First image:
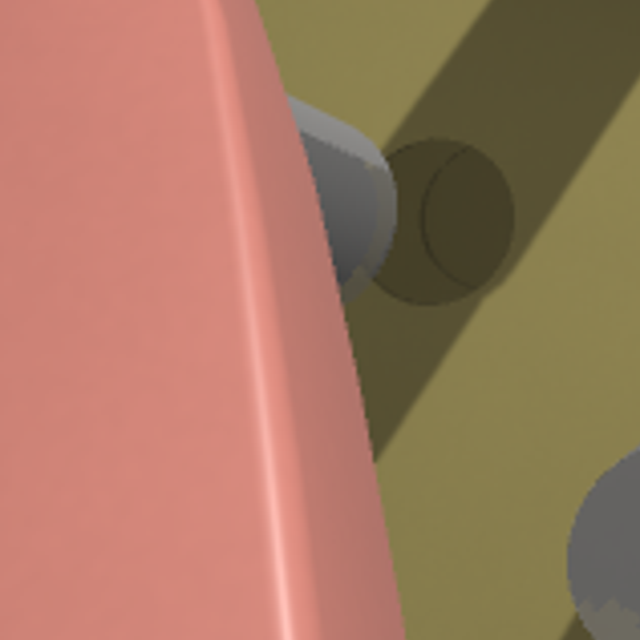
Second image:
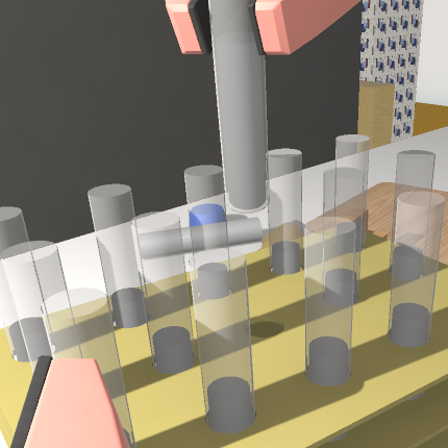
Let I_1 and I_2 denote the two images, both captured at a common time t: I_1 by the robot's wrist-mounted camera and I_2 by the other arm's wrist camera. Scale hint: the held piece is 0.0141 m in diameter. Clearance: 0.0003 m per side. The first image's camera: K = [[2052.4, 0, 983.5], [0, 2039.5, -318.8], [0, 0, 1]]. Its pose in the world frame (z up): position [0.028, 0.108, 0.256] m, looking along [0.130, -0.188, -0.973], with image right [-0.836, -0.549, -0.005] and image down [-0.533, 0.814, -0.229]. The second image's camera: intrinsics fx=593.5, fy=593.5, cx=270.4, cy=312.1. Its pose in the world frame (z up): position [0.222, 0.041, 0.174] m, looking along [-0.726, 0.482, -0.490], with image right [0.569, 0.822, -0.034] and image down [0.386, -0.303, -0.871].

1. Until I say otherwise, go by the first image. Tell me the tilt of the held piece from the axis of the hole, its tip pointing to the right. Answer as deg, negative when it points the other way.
+4
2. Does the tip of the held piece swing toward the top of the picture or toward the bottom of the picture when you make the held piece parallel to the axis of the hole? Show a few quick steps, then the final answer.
Tip at (300, 221)
10 mm back along its center line: (241, 201)
If it were straight, that would be at (248, 226)
The difference has a component of 25.4 px toward the top of the picture
At about 16.24 px/mm, that's 25.4 / 16.24 = 1.6 mm
Its back end leans asin(1.6 / 10) = 9° that way, so its tip points toward the bottom of the picture
=> Up
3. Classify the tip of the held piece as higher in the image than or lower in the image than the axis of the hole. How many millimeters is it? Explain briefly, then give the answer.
Tip at (300, 221), hole at (433, 221)
Gap along the axis ≈ 46.0 mm
Pushed straight in, it lands at (469, 207)
Its miss has a component of 14.5 px toward the top of the picture
Scale that way ≈ 11.45 px/mm
Offset = 14.5 / 11.45 = 1.3 mm
=> Higher, 1.3 mm
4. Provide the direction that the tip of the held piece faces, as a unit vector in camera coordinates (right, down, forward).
[0.07, 0.38, 0.92]
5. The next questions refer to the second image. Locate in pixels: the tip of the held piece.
(248, 203)
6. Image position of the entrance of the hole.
(264, 326)
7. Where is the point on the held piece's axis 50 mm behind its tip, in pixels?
(237, 37)
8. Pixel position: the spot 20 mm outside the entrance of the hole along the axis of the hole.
(261, 276)
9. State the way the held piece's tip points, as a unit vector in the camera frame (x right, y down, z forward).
[0.03, 0.78, 0.63]
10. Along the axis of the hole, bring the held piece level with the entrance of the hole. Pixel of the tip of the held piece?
(254, 327)
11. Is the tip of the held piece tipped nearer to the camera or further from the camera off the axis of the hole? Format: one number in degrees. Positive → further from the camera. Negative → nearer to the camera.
+10
